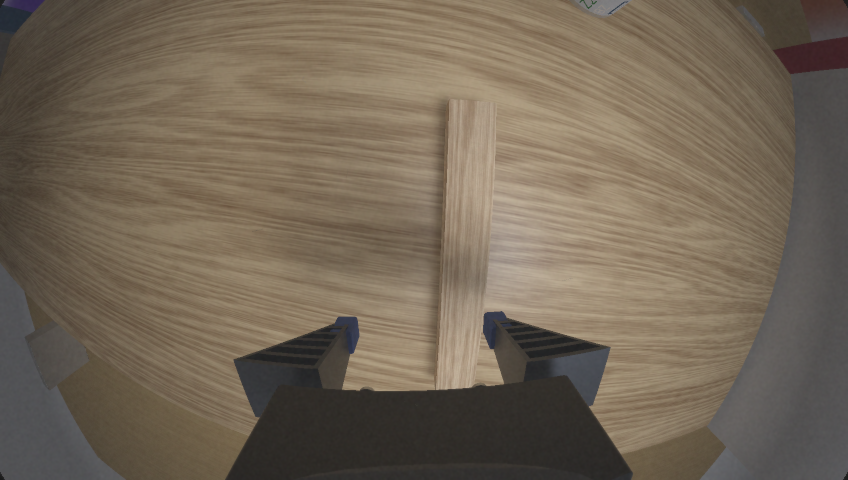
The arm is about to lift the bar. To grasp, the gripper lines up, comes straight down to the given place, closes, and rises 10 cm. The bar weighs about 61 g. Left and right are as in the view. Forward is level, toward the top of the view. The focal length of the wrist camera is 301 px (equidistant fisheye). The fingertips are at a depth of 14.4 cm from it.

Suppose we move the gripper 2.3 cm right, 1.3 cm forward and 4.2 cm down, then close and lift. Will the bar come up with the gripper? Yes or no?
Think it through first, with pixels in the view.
Open fingertips: (407, 276) and (506, 272)
Their height above the table: 1.1 cm
Way in: clear.
The fingers overlap it by 0.8 cm from their tips.
Width at the pads: 2.6 cm
Once gripped, the pads press on it head-on.
Weight: about 61 g
Center of mass: (463, 262), 0.7 cm horizontally from the middle of where it's gripped
The pads can hold that.
Answer: Yes
